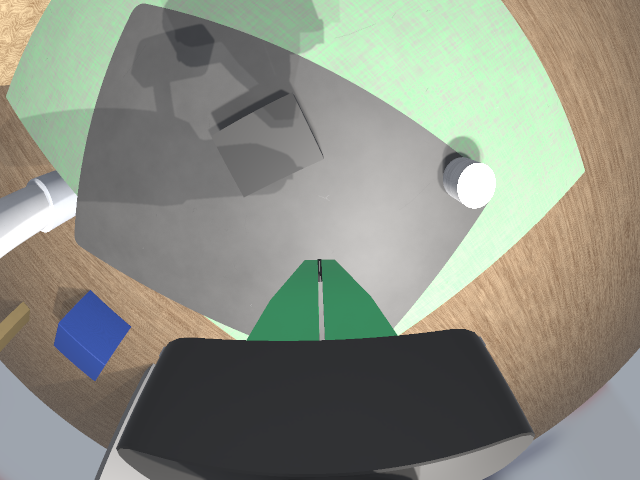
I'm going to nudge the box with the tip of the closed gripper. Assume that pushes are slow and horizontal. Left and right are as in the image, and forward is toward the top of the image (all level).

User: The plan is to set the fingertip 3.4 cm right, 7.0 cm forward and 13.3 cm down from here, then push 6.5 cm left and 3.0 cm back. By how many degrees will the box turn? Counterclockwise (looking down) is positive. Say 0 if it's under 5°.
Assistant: -30
